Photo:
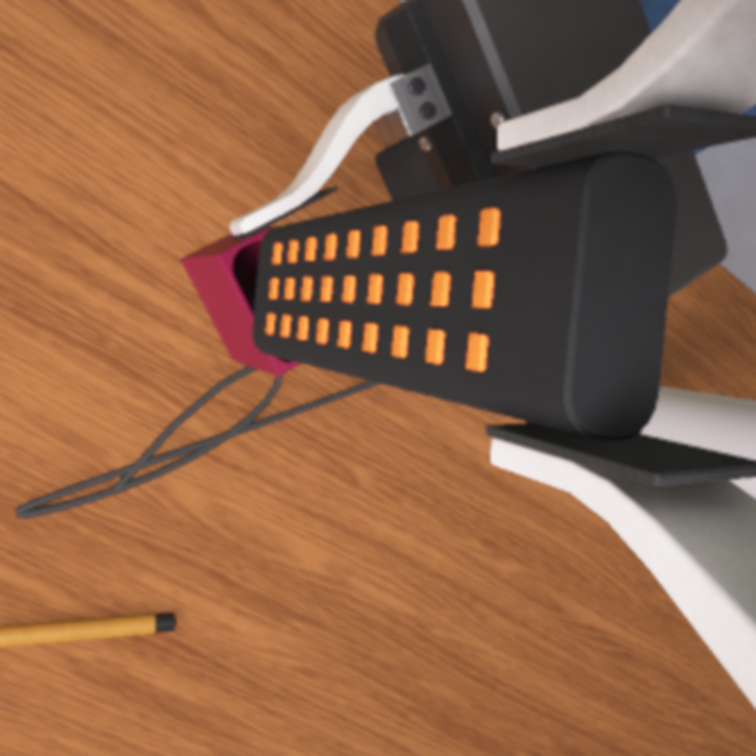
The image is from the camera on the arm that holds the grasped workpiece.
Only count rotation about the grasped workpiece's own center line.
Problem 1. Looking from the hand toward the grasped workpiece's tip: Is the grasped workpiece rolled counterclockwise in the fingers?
No

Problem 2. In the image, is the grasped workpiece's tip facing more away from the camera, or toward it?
Away

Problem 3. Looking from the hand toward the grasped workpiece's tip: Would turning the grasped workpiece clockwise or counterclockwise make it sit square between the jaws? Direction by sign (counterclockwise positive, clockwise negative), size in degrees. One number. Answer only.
5

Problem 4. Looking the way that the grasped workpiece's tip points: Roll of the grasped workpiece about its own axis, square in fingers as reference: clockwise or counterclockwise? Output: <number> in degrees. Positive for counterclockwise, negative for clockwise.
-5
